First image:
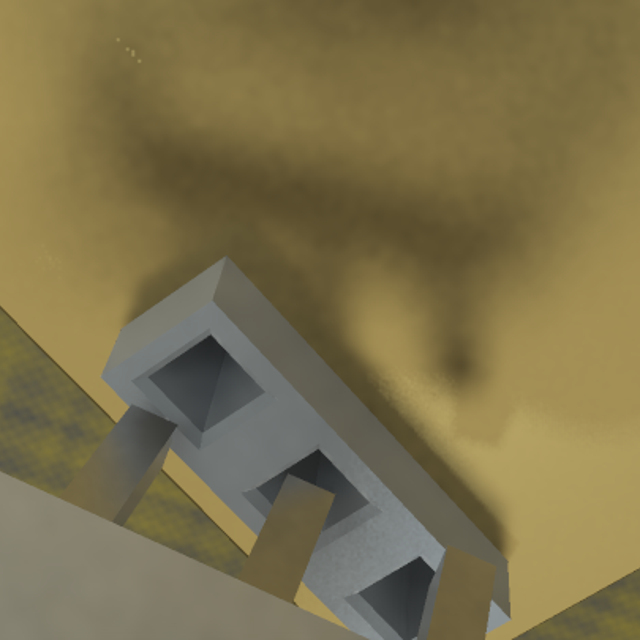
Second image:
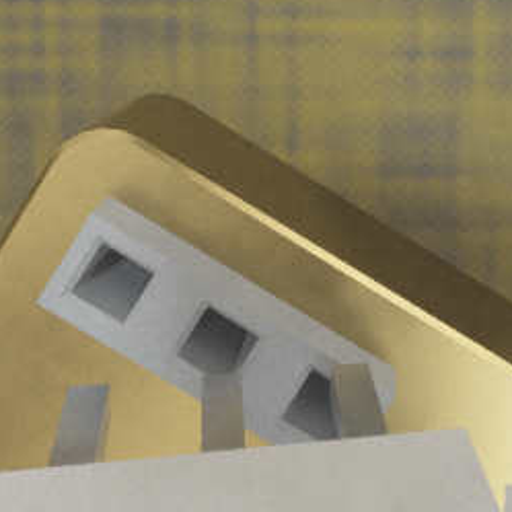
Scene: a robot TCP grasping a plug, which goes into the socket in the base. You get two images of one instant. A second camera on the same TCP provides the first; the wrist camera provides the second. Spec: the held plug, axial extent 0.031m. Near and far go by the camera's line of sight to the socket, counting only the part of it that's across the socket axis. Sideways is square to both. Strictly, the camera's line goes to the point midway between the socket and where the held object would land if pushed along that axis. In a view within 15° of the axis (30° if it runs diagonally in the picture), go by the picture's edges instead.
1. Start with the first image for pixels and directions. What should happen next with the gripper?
Tilt the plug's tail end 8° to the right and 8° further from the camera, pivoting on its leading end. Roll it 32° clockwise, as seen from its tail end. Shift the plug 2.7 mm further from the camera. Then guide it straight in.
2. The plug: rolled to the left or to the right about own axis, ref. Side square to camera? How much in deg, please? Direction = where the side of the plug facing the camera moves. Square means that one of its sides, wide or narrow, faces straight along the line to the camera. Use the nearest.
1° left
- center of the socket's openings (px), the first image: [311, 502]
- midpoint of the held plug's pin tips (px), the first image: [303, 505]
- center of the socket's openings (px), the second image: [216, 350]
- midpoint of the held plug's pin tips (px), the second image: [222, 391]
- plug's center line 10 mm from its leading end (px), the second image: [223, 458]
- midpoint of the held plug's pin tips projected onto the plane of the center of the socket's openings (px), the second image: [228, 374]
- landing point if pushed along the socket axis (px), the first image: [308, 471]
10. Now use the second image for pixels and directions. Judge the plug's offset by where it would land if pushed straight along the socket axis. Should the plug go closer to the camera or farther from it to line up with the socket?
Closer
